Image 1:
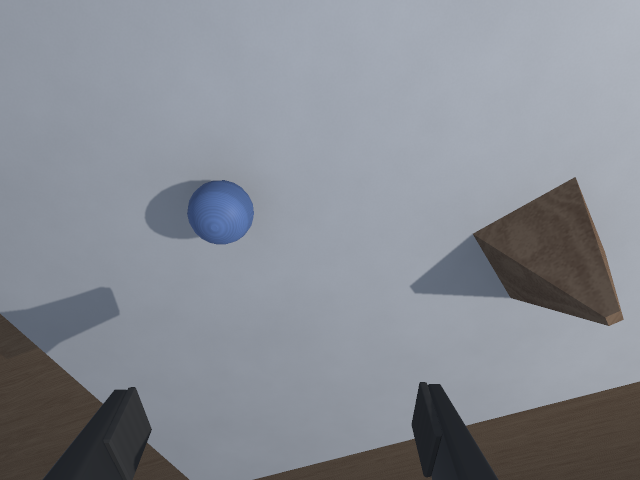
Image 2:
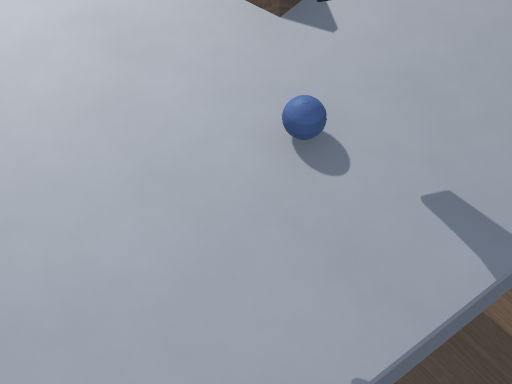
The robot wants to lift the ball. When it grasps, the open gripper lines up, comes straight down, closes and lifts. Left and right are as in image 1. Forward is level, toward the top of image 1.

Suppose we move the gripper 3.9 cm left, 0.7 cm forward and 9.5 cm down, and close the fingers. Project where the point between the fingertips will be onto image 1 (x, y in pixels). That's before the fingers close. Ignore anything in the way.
(212, 218)

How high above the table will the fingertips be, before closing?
1.8 cm

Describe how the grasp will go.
It's held firmly, and lifts cleanly.

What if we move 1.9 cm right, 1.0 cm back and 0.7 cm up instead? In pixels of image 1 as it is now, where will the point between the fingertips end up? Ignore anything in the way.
(351, 451)

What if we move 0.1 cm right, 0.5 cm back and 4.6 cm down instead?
(291, 305)

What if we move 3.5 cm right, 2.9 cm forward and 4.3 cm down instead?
(393, 229)

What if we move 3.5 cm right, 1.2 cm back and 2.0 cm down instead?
(392, 374)
